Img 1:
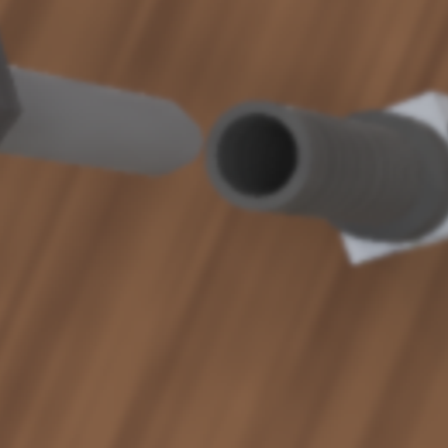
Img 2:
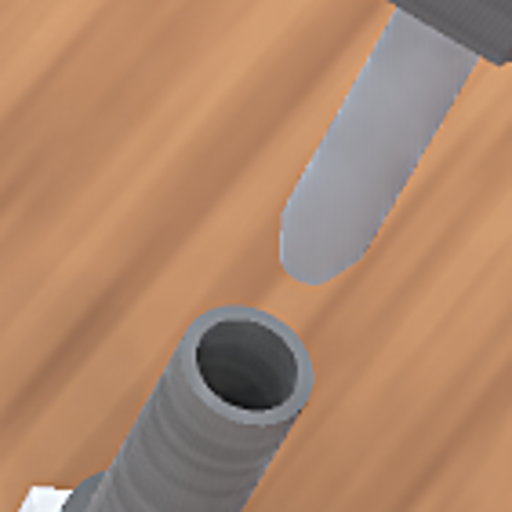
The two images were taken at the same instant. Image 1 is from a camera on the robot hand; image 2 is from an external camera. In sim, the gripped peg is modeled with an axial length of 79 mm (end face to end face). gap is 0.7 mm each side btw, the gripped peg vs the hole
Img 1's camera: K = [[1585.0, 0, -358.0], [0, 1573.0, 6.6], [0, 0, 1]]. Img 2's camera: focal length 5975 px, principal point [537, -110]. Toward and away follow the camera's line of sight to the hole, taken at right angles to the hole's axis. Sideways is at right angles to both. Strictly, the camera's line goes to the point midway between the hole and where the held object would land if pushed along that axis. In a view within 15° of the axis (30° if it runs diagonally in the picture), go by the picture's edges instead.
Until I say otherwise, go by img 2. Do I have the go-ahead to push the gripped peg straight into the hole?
Yes. It's lined up and straight, so push it straight in.
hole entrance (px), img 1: [256, 155]
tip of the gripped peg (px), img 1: [179, 141]
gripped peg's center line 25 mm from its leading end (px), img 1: [39, 115]
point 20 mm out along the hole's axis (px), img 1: [161, 138]
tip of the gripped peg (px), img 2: [307, 259]
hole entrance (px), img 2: [247, 364]
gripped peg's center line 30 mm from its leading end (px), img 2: [426, 52]
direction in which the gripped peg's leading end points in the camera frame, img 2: [-0.34, 0.59, 0.73]
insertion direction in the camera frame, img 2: [-0.34, 0.59, 0.73]
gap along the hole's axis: 1.64 cm
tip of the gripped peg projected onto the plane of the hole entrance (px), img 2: [246, 365]
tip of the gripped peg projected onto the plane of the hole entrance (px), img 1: [256, 154]
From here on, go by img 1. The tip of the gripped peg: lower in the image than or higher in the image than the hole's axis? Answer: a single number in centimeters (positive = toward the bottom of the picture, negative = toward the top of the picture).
0.00
